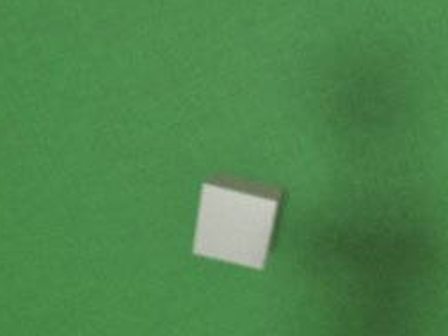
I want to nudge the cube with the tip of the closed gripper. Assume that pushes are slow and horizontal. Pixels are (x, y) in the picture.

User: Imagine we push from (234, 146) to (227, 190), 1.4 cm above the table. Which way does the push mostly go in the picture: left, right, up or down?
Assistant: down

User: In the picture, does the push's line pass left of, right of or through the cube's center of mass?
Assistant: Left of it

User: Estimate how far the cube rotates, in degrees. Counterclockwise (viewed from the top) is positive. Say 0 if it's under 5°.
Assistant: 15
